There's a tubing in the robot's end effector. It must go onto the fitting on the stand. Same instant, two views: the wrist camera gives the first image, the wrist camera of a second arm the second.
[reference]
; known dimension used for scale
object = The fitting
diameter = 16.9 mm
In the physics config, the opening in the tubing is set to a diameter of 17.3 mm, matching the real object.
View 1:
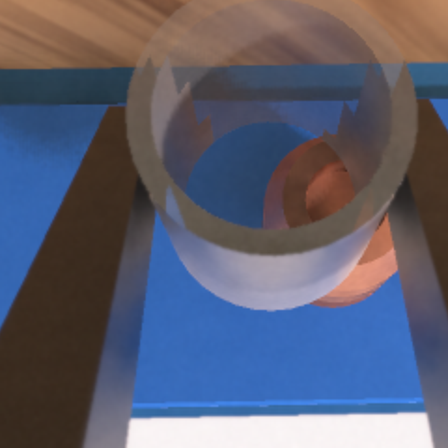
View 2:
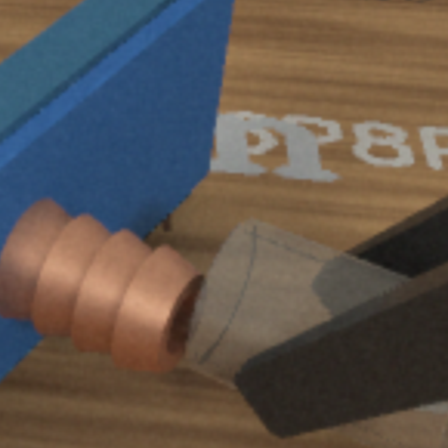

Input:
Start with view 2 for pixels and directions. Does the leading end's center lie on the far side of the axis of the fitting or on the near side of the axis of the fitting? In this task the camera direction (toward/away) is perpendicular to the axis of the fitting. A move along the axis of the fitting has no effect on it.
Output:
far side
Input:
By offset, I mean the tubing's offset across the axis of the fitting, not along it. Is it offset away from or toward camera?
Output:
Away
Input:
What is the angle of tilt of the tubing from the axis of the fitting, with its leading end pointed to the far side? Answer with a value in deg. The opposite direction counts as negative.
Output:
-1
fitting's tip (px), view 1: [346, 200]
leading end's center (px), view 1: [269, 204]
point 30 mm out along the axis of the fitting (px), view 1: [384, 117]
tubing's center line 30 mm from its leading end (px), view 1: [271, 113]
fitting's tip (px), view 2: [183, 323]
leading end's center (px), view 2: [222, 293]
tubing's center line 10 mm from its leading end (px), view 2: [297, 324]
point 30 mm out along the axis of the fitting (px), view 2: [422, 423]
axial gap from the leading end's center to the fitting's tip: 1.4 mm
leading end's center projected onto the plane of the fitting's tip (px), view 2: [211, 289]
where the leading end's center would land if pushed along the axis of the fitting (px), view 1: [269, 206]
